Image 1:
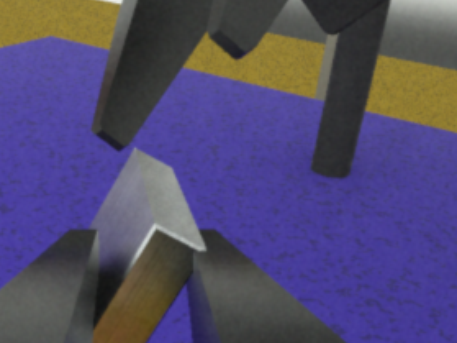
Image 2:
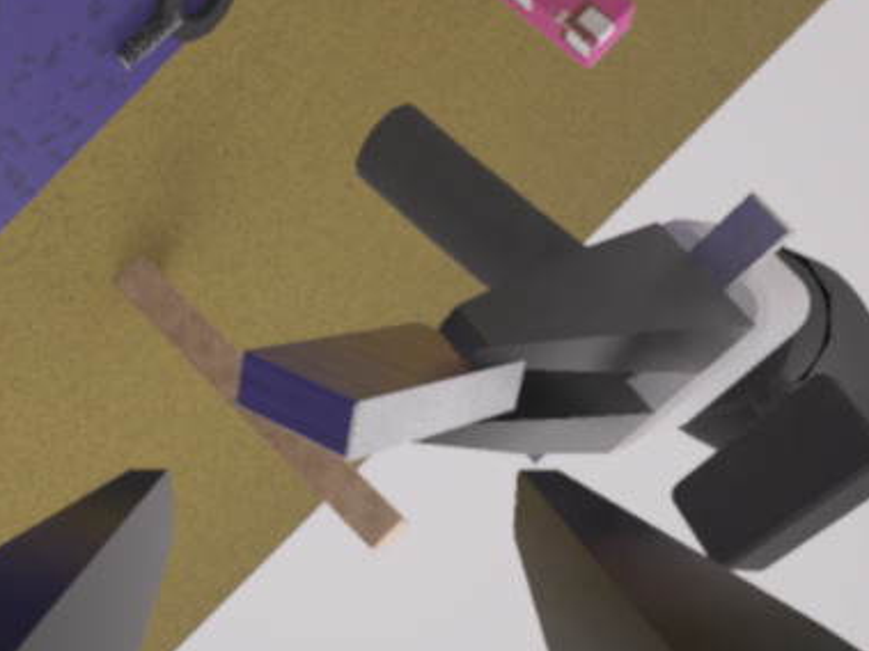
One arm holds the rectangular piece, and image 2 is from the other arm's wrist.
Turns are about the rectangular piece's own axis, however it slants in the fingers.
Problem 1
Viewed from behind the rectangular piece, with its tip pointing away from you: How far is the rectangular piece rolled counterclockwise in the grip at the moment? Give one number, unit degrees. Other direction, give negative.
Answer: -30

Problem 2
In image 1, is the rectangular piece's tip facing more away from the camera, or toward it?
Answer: Away

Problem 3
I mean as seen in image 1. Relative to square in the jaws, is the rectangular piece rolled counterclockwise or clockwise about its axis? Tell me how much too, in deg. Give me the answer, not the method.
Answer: Clockwise, 30°

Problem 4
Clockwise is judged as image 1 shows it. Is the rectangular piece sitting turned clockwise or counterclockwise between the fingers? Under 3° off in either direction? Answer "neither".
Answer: Clockwise
